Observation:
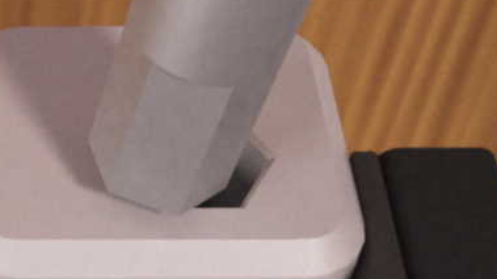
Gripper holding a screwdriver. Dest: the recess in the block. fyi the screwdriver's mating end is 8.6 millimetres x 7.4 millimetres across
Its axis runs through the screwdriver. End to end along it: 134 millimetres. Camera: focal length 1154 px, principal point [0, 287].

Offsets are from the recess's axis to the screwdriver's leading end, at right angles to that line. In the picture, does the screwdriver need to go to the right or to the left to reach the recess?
It needs to go to the right.
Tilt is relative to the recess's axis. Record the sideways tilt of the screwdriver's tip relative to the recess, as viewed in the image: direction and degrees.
Left, 10°
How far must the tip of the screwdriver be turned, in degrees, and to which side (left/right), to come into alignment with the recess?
10 degrees, right
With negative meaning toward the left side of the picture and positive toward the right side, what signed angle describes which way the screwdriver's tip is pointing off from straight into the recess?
-10°
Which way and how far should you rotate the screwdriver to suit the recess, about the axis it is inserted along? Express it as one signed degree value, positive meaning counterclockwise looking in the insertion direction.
+17°
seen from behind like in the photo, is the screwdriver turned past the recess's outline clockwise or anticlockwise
clockwise
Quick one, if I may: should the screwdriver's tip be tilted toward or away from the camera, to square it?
Away
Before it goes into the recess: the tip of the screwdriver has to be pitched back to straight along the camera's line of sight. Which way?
Away from the lens
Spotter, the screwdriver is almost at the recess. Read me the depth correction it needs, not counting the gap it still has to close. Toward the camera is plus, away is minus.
-2.3 mm
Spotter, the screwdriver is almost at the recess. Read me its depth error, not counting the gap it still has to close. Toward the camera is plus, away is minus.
+2.3 mm
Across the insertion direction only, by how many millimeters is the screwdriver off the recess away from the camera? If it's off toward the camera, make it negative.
-2.3 mm
